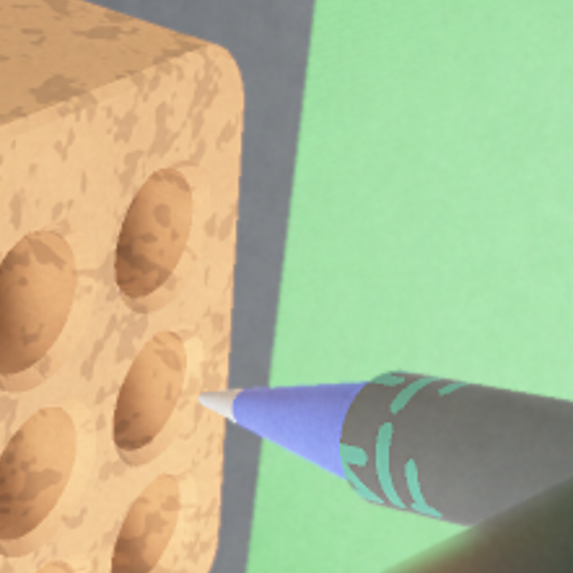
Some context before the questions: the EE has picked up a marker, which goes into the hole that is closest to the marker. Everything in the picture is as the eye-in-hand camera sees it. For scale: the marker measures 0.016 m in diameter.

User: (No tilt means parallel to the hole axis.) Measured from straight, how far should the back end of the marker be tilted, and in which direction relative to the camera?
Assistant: 27°, away from the camera

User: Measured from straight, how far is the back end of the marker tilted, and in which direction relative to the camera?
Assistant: 27°, toward the camera

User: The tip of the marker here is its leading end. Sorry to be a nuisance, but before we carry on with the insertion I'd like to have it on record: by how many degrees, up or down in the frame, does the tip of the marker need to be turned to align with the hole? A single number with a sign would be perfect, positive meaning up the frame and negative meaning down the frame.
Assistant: +5°

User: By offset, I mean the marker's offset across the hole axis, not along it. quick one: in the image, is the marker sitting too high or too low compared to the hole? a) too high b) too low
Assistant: a

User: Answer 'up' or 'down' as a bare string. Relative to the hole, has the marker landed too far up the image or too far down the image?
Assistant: up

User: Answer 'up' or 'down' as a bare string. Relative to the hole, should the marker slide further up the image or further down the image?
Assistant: down

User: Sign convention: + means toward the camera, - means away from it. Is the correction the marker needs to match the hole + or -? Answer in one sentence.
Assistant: The correction is -.

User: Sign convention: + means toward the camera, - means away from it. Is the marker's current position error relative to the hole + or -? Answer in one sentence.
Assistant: The error is +.
